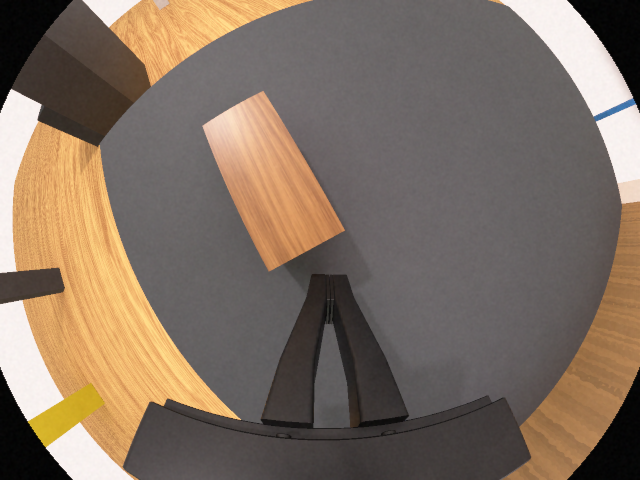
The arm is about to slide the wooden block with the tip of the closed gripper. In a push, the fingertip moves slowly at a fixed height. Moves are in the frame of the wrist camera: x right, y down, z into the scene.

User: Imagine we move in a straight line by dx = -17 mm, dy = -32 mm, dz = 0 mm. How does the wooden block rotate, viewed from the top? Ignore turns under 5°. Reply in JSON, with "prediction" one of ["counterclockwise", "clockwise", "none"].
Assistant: {"prediction": "none"}

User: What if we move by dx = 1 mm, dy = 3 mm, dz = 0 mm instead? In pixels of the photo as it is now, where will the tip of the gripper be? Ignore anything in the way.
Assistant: [329, 290]

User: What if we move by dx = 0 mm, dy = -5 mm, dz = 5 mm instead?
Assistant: [328, 278]

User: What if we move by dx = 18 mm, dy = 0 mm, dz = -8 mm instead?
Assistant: [357, 289]

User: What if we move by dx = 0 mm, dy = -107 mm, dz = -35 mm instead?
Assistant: [330, 108]

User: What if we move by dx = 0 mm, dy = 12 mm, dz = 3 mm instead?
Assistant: [328, 302]

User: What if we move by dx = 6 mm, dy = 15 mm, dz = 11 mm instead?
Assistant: [335, 303]
